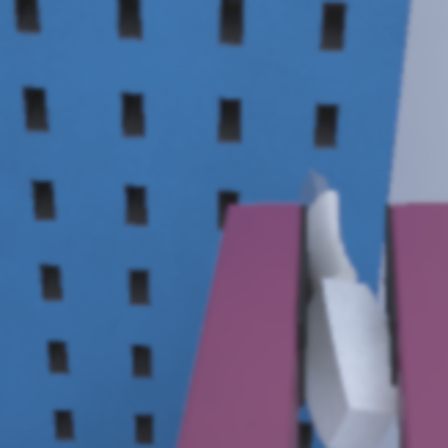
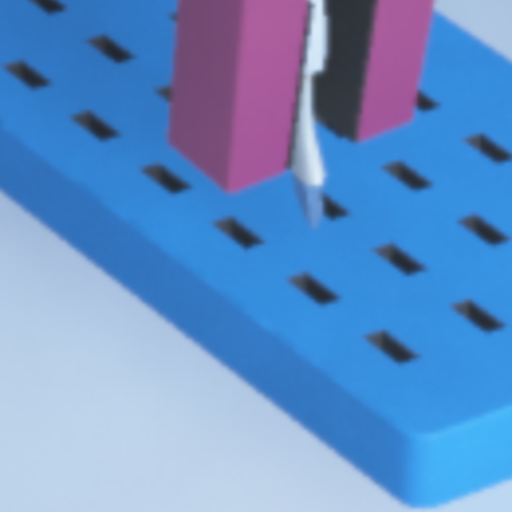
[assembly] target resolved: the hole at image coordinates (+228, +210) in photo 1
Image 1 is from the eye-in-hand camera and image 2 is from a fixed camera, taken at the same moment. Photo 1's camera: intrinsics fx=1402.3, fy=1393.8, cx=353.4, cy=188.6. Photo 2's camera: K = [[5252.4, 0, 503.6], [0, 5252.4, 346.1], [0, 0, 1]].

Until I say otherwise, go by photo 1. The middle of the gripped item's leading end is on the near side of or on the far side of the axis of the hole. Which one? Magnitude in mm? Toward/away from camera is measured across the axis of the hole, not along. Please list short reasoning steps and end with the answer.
Photo 1: leading end at [307, 178], hole at [228, 210]
Photo 2: leading end at [311, 222], hole at [324, 204]
Let g be the gap along the axis, d the offset away from photo 1's camera, and s the offset to the right in photo 1
s ≈ 9.7 mm
In photo 1 it looks -5.0 mm out along the axis: 0.65 g + 0.76 d - 0.03 s = -5.0
In photo 2 it looks -2.1 mm out along the axis: 0.86 g + 0.41 d - 0.29 s = -2.1
Solving: g = 6.4 mm, d = -11.7 mm
Final answer: near side, 11.7 mm

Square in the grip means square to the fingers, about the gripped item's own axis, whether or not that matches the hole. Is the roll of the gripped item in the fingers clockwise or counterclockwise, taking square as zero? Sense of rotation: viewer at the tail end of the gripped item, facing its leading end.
clockwise

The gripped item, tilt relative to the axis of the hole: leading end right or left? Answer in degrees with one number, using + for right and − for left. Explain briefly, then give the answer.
Leading end at [307, 178]
30 mm back along its center line: [345, 355]
If it were straight, that would be at [300, 355]
The difference has a component of 45.1 px right
At about 9.46 px/mm, that's 45.1 / 9.46 = 4.8 mm
Its tail end leans asin(4.8 / 30) = 9° that way, so its leading end points left
Final answer: -9

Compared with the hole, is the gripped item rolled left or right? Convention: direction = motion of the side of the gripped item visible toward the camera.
right
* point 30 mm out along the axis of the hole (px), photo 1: [209, 380]
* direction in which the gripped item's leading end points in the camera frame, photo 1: [-0.16, -0.63, 0.76]
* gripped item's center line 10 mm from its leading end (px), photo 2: [301, 149]
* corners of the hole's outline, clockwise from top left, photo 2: [298, 195], [316, 189], [349, 213], [331, 219]
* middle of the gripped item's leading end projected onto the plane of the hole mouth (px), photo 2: [309, 270]
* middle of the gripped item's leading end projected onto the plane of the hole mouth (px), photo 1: [309, 147]

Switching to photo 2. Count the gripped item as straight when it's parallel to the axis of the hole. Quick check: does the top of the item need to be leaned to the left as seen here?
No.
